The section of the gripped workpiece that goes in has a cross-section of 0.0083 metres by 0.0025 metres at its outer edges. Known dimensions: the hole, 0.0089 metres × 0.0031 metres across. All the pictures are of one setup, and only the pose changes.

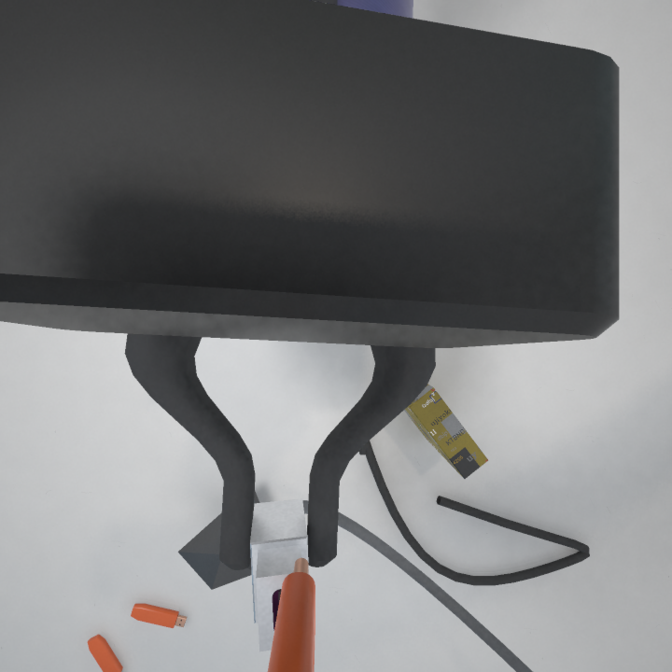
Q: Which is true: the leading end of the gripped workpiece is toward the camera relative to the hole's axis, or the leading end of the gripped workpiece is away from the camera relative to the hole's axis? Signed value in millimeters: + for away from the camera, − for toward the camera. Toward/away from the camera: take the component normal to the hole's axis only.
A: -5.9
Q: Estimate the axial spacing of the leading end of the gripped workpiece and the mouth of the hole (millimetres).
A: 0.5 mm

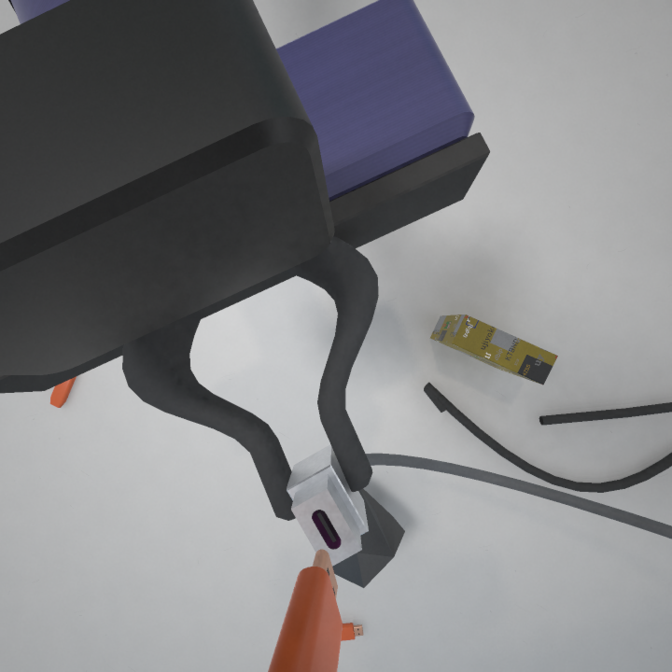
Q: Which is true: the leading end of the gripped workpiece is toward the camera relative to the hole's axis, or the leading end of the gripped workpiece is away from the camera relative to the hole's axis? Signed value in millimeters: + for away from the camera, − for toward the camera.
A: 2.9
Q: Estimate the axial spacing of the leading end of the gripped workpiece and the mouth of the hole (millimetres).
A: 8.5 mm
